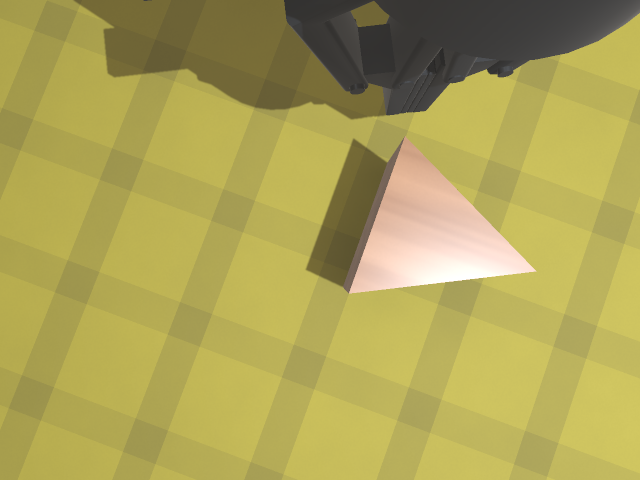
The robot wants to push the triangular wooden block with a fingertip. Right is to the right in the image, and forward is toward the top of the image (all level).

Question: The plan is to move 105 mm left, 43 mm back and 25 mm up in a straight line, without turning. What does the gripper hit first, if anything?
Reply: Nothing
